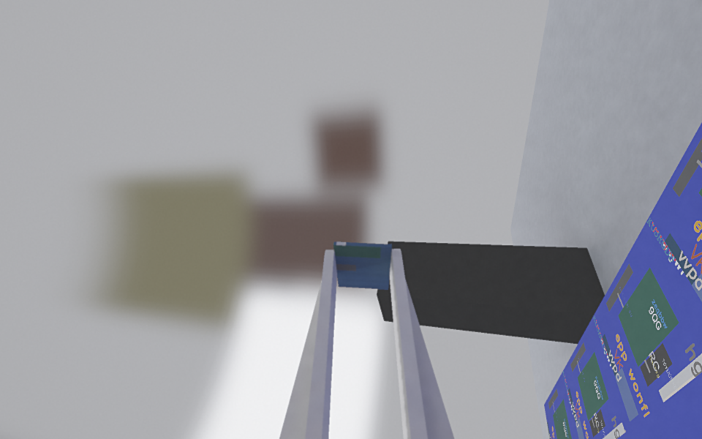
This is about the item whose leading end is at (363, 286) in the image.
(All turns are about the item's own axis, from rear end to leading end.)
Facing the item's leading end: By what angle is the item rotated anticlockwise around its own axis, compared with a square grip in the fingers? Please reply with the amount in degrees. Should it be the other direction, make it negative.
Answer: 4
